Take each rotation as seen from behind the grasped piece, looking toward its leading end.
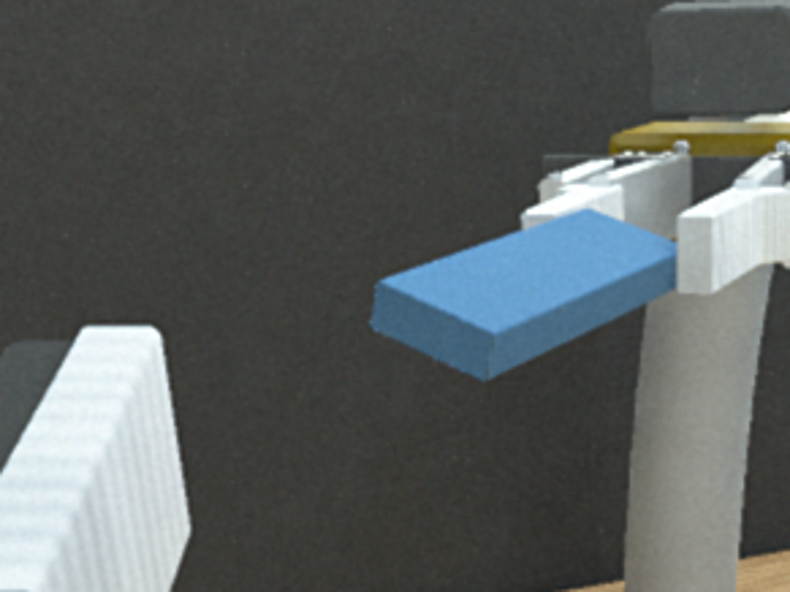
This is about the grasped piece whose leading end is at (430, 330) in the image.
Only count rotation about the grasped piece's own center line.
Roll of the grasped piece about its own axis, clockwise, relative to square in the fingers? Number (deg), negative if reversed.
-16
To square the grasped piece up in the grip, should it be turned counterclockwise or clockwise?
Clockwise
